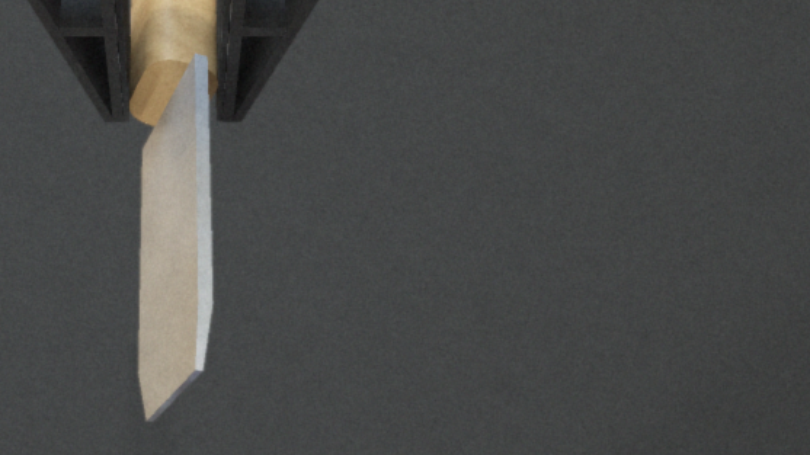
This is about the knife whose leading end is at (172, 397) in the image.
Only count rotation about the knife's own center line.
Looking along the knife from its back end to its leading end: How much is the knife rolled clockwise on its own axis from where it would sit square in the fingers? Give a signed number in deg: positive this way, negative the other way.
-20
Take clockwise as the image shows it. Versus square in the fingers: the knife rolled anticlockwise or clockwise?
Clockwise
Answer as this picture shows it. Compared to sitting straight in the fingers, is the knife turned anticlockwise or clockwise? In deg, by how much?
Clockwise, 20 degrees
